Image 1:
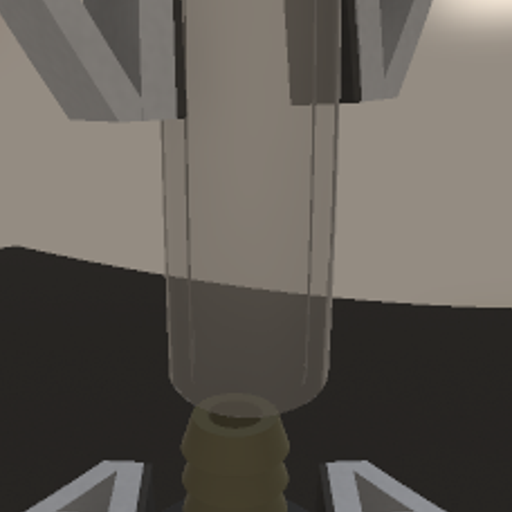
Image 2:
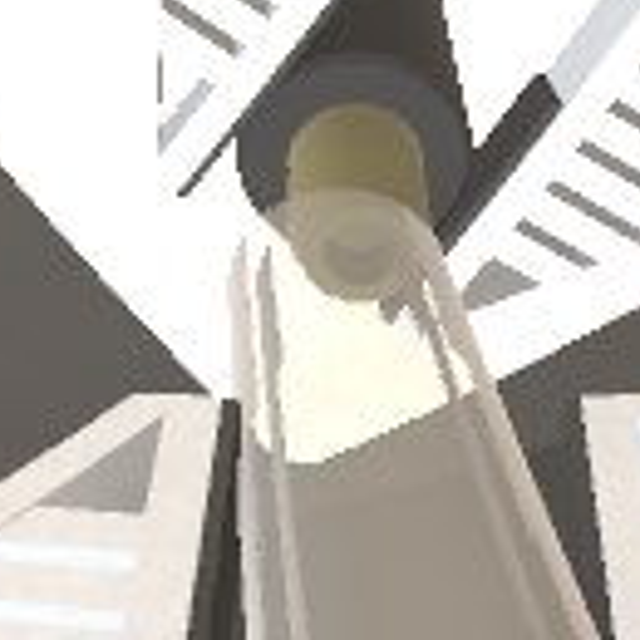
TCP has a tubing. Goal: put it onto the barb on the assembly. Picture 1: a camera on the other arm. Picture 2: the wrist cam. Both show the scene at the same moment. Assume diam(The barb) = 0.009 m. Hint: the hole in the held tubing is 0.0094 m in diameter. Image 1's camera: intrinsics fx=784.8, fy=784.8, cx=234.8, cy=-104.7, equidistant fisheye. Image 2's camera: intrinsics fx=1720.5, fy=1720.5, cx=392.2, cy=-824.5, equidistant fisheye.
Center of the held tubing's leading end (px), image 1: (248,372)
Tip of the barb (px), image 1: (235,414)
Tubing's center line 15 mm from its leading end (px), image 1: (249,213)
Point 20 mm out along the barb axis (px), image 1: (235,192)
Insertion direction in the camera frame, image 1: [0.00, 1.00, -0.08]
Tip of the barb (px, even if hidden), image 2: (360,255)
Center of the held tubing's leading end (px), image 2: (337,284)
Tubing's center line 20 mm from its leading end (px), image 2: (370,438)
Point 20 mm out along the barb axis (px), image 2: (370,428)
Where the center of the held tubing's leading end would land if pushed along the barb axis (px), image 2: (336,256)
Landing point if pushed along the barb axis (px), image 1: (248,408)
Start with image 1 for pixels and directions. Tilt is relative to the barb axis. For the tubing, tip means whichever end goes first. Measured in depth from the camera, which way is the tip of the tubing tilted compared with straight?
Away from the camera
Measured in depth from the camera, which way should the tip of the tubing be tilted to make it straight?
Toward the camera
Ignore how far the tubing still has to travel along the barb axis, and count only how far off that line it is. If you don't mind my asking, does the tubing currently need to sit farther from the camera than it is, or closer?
closer
